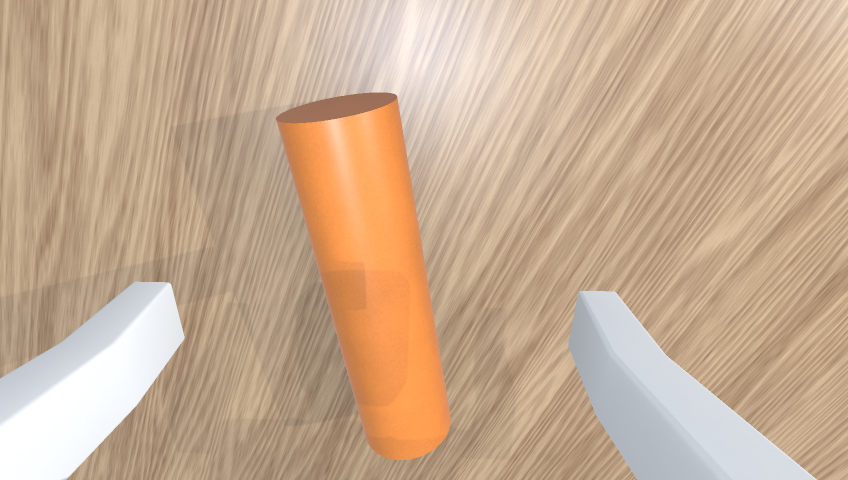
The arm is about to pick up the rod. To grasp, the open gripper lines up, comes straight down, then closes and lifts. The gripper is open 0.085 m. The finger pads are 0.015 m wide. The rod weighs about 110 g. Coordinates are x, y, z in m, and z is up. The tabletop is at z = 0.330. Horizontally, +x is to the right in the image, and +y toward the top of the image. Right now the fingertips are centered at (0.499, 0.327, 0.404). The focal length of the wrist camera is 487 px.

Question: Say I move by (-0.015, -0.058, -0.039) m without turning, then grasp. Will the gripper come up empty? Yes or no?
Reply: Yes
